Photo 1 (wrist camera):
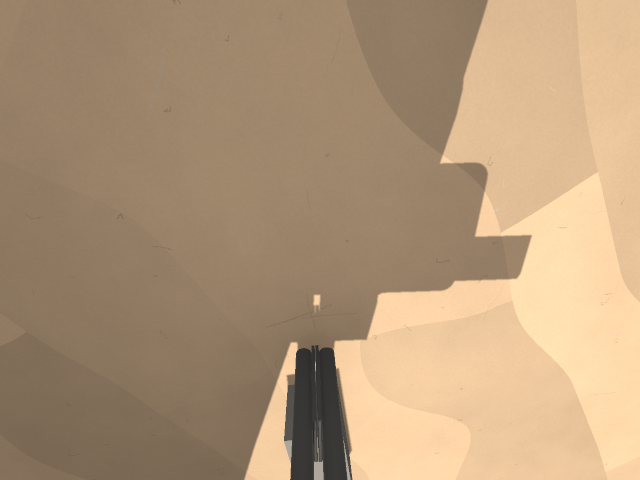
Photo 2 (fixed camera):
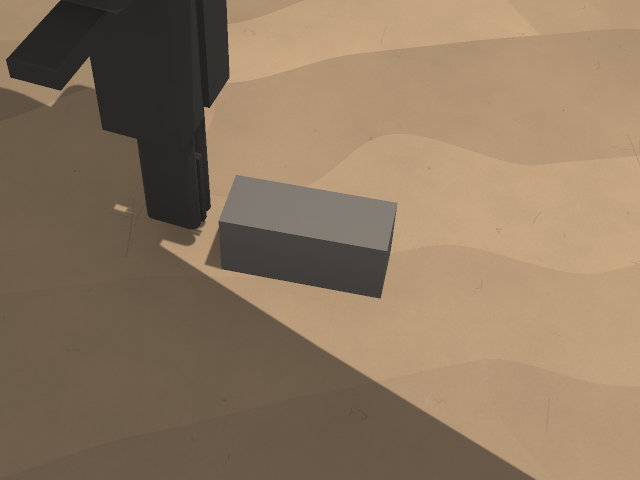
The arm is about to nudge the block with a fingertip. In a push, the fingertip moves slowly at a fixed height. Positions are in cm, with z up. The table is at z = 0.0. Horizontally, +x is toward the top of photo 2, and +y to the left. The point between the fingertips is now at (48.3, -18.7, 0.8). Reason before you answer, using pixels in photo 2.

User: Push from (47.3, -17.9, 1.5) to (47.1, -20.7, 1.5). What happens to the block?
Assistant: Center of mass: (308, 236)
Path: (150, 220) to (236, 226)
The line of the push goes through the center of mass.
That leaves almost no lever to turn it.
Answer: It slides along with almost no turn.
